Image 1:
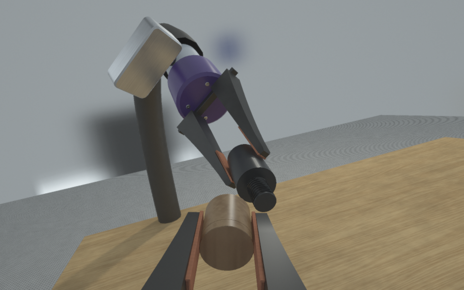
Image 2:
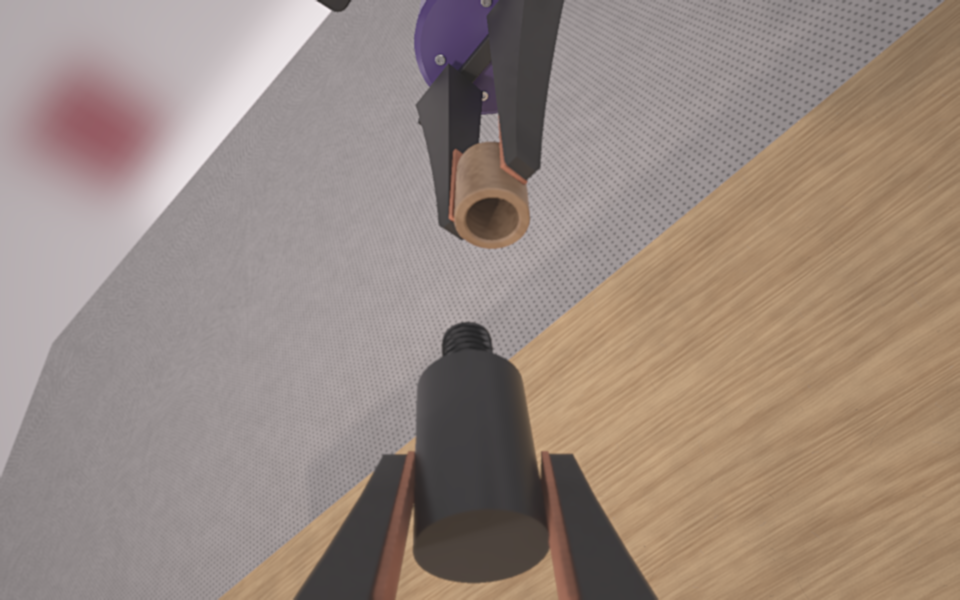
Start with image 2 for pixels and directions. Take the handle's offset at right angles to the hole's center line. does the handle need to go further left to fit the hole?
no
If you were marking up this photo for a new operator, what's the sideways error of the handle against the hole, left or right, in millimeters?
Left, 8.0 mm
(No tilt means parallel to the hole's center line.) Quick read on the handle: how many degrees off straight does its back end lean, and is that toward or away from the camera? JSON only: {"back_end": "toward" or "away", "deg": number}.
{"back_end": "toward", "deg": 10}
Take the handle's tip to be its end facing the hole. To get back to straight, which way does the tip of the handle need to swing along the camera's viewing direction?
Toward the camera
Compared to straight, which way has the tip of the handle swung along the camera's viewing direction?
Away from the camera
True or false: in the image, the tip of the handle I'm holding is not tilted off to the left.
False
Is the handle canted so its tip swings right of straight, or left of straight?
Left
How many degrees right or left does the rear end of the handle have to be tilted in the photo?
4° left.
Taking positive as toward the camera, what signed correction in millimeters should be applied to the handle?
+24.9 mm
